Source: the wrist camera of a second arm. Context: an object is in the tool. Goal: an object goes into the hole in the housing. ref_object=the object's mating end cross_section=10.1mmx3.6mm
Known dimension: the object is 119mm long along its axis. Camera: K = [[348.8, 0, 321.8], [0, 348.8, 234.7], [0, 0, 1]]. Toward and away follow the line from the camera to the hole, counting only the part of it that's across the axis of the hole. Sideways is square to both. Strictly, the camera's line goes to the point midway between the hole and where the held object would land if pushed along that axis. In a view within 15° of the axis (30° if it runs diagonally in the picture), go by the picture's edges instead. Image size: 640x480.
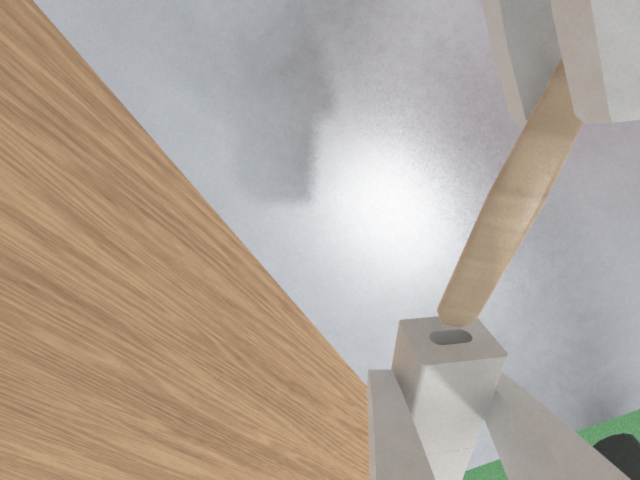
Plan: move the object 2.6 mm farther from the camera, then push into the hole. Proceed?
No. That move goes the wrong way. Swing the object's tail end 8° left and 12° farther from the camera, pivoting on its leading end. Twist it 18° counterclockwise, as seen from its tail end. Move the object 2.6 mm closer to the camera. Then guide it straight in.
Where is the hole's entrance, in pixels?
[450, 336]
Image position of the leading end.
[452, 322]
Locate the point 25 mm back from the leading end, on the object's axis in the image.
[487, 254]
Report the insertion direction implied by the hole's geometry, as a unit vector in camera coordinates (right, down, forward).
[-0.03, 0.89, 0.45]
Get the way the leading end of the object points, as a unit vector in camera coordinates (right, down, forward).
[-0.06, 0.76, 0.65]
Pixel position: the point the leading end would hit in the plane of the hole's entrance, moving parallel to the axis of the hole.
[450, 330]
